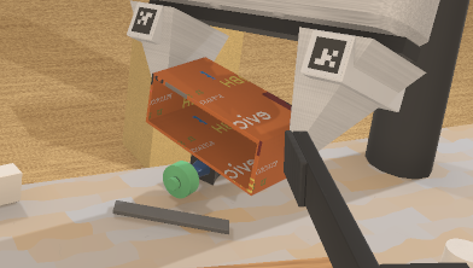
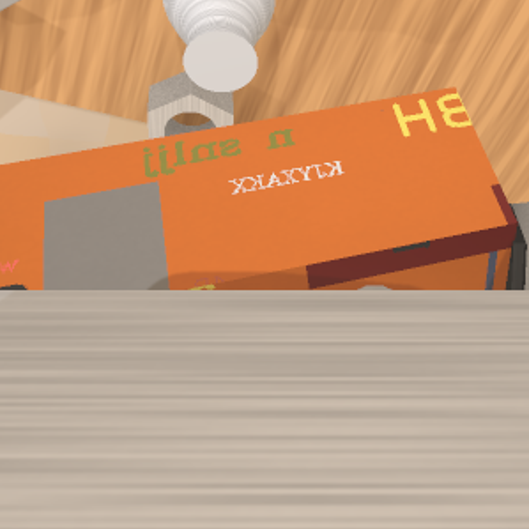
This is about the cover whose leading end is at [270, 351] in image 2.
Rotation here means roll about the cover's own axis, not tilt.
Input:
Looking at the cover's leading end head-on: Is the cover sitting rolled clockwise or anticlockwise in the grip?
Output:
clockwise
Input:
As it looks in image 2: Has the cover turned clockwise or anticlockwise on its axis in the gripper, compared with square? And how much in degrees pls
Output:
15° anticlockwise
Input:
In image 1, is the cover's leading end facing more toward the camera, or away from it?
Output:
toward
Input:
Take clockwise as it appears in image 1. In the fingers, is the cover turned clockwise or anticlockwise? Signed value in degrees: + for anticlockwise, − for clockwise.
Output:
-15
